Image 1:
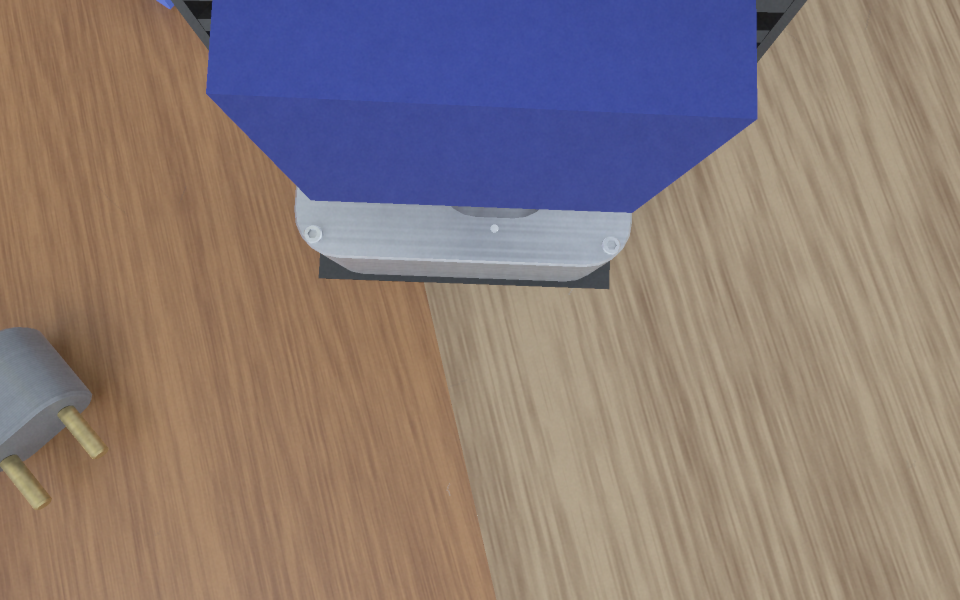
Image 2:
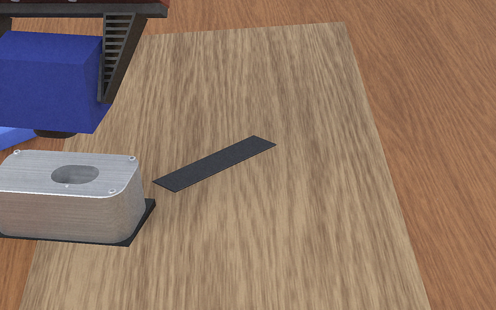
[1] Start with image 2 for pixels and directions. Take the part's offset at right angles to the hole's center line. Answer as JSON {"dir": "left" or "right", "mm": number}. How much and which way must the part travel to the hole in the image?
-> {"dir": "right", "mm": 5.1}
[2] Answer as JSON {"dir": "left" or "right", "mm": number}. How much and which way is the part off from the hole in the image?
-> {"dir": "left", "mm": 5.1}
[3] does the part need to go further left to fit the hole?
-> no
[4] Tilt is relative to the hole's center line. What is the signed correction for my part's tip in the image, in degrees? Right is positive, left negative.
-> 2°
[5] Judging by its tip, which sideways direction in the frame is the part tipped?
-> Left
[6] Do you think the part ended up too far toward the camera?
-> No
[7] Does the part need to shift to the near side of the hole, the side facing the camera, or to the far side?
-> near
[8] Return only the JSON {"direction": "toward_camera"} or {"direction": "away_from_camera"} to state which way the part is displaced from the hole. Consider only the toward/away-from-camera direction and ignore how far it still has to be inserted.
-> {"direction": "away_from_camera"}
